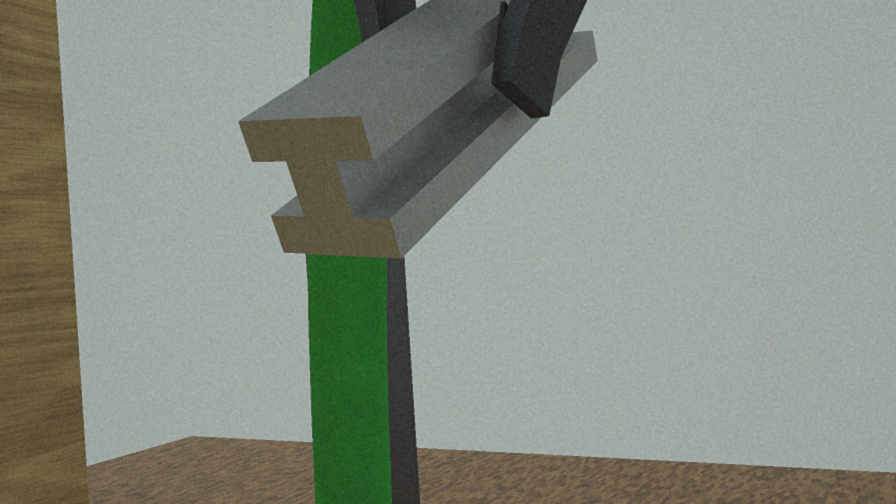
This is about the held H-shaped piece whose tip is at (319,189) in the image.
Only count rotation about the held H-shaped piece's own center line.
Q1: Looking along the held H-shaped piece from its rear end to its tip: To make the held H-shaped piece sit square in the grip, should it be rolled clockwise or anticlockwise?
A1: clockwise
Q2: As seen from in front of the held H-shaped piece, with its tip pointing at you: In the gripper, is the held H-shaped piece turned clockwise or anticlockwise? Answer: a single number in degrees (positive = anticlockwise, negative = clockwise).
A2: -6
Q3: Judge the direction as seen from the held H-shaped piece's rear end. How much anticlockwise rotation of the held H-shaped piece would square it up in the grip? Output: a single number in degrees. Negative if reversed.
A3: -6
